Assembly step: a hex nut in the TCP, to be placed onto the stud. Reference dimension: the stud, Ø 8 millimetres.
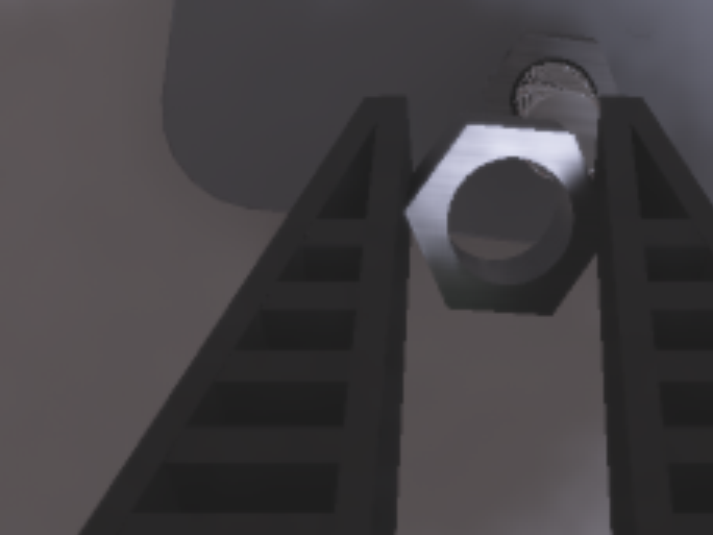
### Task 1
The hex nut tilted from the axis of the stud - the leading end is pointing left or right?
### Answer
Left
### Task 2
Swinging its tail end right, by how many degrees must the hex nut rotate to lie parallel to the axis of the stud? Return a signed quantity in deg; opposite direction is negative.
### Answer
-8
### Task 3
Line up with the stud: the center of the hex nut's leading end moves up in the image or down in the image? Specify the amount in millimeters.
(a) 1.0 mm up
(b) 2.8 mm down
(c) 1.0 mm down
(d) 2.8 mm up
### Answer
d
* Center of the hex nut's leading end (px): x=496, y=200
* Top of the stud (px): x=564, y=136
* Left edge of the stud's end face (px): x=518, y=136
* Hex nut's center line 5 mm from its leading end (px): x=506, y=215
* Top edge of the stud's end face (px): x=564, y=90
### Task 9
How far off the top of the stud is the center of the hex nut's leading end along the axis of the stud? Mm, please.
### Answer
Hard to tell from nearly end-on: about 6 to 18 mm. A side view would help.
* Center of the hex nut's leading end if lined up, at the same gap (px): x=572, y=162
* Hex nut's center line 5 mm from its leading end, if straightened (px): x=496, y=214
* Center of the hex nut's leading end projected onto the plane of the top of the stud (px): x=497, y=170
